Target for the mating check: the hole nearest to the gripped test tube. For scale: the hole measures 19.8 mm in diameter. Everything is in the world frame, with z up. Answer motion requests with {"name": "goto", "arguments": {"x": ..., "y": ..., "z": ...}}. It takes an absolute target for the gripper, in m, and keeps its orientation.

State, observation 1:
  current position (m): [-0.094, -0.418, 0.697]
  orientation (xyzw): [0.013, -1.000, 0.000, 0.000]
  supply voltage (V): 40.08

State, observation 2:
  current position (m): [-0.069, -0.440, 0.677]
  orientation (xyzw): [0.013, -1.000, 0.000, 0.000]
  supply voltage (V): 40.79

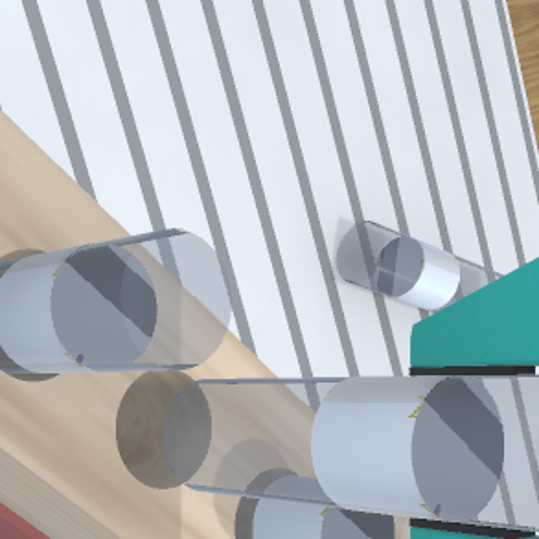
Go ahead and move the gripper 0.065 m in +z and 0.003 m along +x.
{"name": "goto", "arguments": {"x": -0.066, "y": -0.440, "z": 0.742}}

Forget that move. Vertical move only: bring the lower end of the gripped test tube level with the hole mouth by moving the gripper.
{"name": "goto", "arguments": {"x": -0.069, "y": -0.440, "z": 0.666}}
